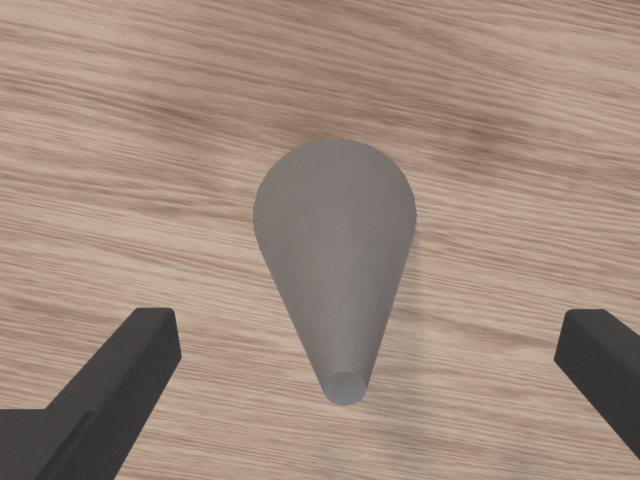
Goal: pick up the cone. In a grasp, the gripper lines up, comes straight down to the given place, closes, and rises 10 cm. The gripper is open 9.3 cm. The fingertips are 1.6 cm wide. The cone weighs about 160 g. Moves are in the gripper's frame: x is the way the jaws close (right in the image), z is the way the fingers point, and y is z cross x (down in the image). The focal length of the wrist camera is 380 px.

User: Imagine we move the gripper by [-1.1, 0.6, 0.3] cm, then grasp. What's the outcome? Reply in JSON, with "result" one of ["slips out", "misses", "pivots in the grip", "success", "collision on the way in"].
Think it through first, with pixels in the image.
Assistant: Open fingertips: [144, 345] and [504, 347]
Their height above the table: 8.4 cm
Way in: clear.
The fingers overlap it by 2.3 cm from their tips.
Width at the pads: 2.1 cm
Once gripped, the pads press on it about 15° from head-on.
Weight: about 160 g
Center of mass: [335, 246], 0.5 cm horizontally from the middle of where it's gripped
The pads can hold that.
Answer: {"result": "success"}

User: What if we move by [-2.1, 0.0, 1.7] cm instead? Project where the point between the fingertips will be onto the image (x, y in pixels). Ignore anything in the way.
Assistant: [288, 299]

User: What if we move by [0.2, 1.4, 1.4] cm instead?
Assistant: [367, 348]

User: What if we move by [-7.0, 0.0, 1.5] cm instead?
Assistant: [116, 303]

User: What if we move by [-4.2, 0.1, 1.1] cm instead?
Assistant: [212, 314]
